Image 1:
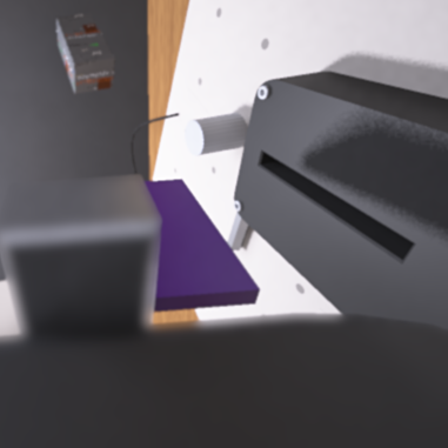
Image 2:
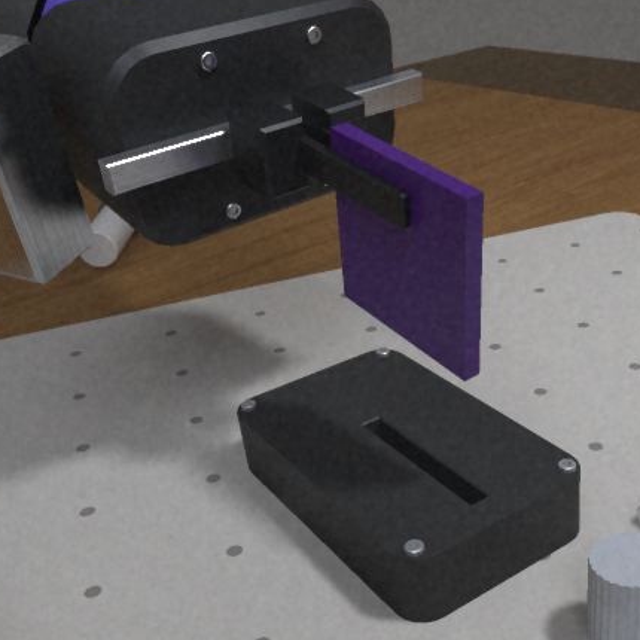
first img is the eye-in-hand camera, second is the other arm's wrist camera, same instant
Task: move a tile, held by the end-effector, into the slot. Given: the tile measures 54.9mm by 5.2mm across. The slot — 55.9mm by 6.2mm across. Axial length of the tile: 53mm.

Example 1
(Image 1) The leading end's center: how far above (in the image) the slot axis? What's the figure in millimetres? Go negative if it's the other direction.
-2.9
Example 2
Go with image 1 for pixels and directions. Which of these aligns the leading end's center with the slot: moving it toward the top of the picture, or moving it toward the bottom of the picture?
up
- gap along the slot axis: 40.4 mm
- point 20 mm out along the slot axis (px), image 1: (263, 206)
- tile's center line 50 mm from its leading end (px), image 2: (401, 167)
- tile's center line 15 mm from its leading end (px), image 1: (164, 230)
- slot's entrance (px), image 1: (317, 194)
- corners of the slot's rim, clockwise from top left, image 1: (262, 151), (412, 243), (400, 261), (258, 164)
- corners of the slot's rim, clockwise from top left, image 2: (363, 424), (379, 416), (488, 494), (471, 503)
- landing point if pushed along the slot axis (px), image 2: (419, 451)
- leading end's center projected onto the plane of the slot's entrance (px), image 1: (323, 202)
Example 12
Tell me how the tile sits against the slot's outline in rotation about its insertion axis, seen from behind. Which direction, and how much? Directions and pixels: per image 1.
Counterclockwise, 3 degrees
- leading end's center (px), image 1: (210, 226)
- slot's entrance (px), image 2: (421, 457)
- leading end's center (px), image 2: (407, 333)
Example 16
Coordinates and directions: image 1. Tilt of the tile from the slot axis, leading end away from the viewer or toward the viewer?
toward
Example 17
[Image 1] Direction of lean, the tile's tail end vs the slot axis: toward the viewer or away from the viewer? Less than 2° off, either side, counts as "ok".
away
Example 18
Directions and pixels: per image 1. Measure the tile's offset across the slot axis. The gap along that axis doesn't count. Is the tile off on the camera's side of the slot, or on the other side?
the camera's side
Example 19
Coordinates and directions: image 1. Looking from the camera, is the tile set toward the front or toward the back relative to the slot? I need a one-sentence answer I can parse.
It is set toward the front.
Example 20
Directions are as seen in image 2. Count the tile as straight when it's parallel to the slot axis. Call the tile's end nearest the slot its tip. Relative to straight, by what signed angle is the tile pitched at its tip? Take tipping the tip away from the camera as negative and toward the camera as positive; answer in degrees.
-8°
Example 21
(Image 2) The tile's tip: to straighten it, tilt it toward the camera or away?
Toward, by 8°.
